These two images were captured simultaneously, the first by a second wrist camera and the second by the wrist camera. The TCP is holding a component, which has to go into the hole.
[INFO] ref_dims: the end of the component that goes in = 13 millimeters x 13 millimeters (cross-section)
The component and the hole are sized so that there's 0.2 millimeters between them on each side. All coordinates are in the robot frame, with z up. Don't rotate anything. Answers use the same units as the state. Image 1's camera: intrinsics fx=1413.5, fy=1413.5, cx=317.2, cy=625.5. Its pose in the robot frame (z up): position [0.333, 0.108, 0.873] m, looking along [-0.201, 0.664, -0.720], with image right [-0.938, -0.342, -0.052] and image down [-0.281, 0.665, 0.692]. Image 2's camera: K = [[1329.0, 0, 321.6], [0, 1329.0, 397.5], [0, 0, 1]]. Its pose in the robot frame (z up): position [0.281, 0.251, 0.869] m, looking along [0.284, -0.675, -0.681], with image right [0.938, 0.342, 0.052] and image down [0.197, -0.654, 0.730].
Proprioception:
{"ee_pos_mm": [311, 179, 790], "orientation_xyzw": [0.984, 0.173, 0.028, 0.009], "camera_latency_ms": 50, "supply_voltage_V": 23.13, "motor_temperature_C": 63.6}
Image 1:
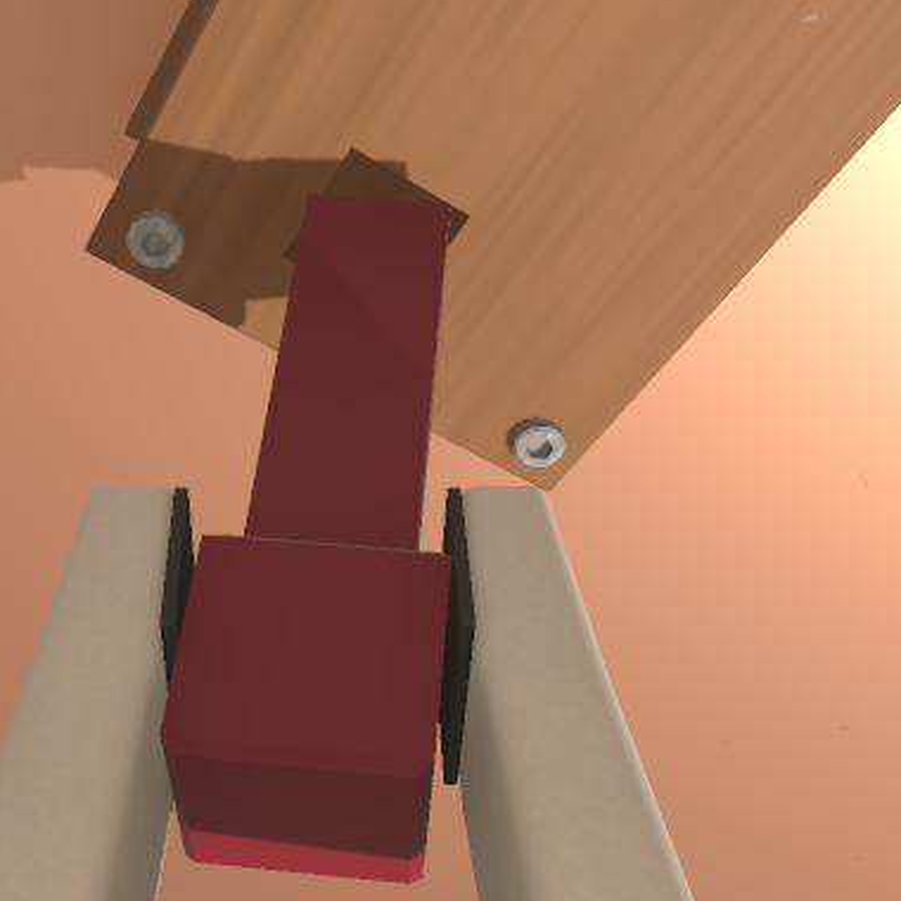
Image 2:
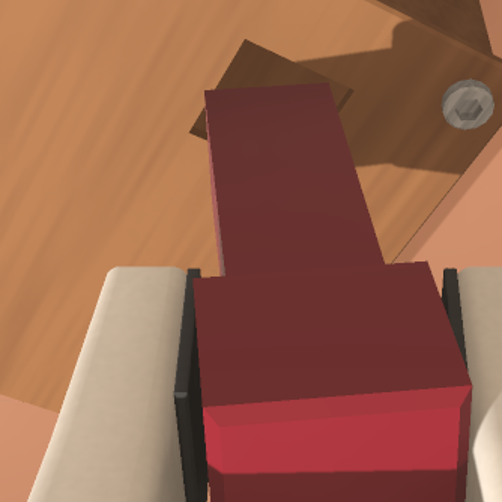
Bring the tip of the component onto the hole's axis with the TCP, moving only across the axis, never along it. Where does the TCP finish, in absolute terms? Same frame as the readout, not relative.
[311, 180, 790]
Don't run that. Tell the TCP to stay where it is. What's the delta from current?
[0, 0, 0]
